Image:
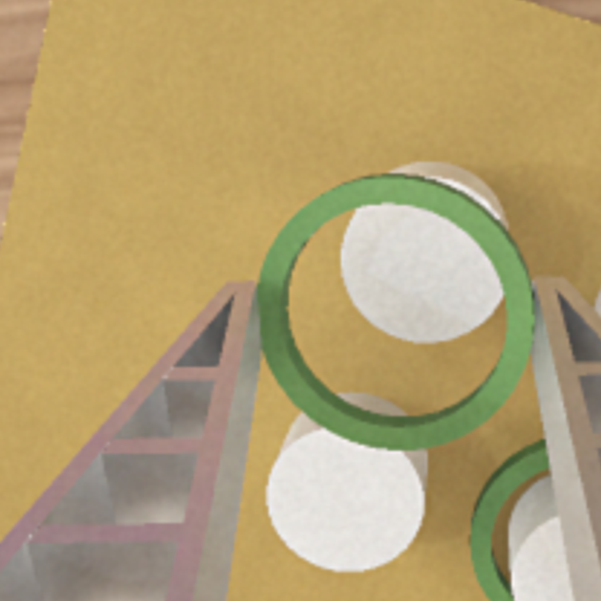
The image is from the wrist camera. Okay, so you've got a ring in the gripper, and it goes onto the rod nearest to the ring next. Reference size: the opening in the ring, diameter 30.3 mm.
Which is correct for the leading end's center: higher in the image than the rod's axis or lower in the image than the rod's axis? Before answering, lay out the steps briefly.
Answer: Leading end at (396, 310), rod at (425, 261)
Gap along the axis ≈ 10.8 mm
Pushed straight on, it lands at (401, 290)
Its miss has a component of 29.5 px toward the bottom of the picture
Scale that way ≈ 6.76 px/mm
Offset = 29.5 / 6.76 = 4.4 mm
Final answer: lower
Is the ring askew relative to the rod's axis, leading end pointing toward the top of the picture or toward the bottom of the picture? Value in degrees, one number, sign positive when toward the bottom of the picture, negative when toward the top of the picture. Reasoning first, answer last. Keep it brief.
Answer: Leading end at (396, 310)
10 mm back along its center line: (382, 330)
If it were straight, that would be at (391, 332)
The difference has a component of 1.3 px toward the top of the picture
At about 7.58 px/mm, that's 1.3 / 7.58 = 0.2 mm
Its rear end leans asin(0.2 / 10) = 1° that way, so its leading end points toward the bottom of the picture
Final answer: 1
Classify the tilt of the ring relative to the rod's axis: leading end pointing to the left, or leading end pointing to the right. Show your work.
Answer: Leading end at (396, 310)
10 mm back along its center line: (382, 330)
If it were straight, that would be at (391, 332)
The difference has a component of 8.2 px to the left
At about 7.91 px/mm, that's 8.2 / 7.91 = 1.0 mm
Its rear end leans asin(1.0 / 10) = 6° that way, so its leading end points to the right
Final answer: right
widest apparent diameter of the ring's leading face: 275 px
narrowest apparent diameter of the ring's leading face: 260 px
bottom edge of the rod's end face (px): (424, 342)
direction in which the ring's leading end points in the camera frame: [0.20, -0.26, 0.94]
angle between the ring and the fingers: 22°
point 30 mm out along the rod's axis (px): (414, 320)
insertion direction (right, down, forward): [0.10, -0.28, 0.95]
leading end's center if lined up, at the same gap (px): (422, 279)
